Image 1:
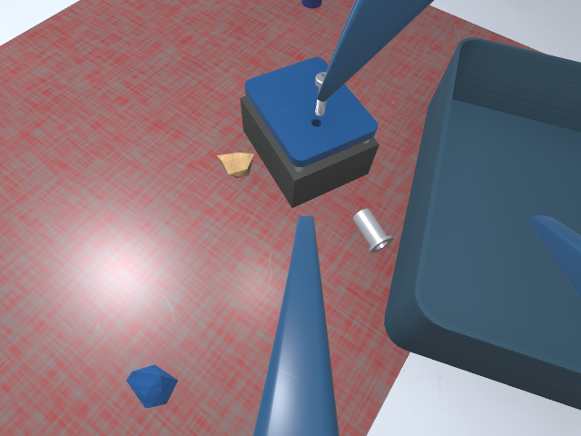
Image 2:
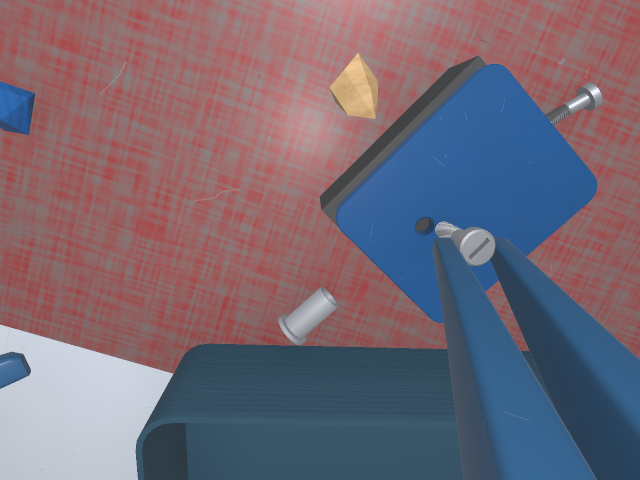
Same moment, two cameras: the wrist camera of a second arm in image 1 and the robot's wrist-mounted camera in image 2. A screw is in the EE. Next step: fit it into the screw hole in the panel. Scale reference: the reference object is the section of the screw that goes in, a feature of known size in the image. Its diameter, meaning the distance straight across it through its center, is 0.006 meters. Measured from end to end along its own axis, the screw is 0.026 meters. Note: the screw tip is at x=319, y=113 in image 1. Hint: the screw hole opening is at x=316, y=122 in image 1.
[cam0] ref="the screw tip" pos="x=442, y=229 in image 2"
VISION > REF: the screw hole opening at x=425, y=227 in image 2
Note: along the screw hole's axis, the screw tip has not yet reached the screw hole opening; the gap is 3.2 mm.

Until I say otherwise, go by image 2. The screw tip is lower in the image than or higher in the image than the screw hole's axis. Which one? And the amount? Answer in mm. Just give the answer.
Lower, 0.1 mm
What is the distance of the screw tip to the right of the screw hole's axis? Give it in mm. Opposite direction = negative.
5.3
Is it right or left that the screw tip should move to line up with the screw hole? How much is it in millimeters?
Left, 5.3 mm
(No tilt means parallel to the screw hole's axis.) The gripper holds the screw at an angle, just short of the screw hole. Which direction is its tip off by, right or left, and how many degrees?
Left, 7 degrees
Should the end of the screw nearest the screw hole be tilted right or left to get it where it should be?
right
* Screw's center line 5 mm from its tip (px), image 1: x=320, y=106
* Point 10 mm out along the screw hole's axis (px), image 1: x=318, y=111
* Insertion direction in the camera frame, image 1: [-0.04, 0.48, 0.87]
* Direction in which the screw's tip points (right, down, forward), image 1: [-0.07, 0.58, 0.81]
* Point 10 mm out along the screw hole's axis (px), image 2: x=433, y=233
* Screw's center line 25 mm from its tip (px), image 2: x=477, y=247
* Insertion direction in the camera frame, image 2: [-0.02, -0.25, 0.97]
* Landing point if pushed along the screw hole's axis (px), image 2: x=439, y=227
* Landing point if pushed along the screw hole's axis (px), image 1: x=319, y=116
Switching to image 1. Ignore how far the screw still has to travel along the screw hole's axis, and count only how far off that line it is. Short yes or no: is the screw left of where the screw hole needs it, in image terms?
No
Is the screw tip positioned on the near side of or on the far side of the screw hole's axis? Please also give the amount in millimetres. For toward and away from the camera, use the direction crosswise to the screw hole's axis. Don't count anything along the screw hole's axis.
Far side, 5.3 mm
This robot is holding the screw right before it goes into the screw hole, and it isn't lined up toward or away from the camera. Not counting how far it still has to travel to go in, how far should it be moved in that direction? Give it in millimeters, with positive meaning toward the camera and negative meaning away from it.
+5.3 mm
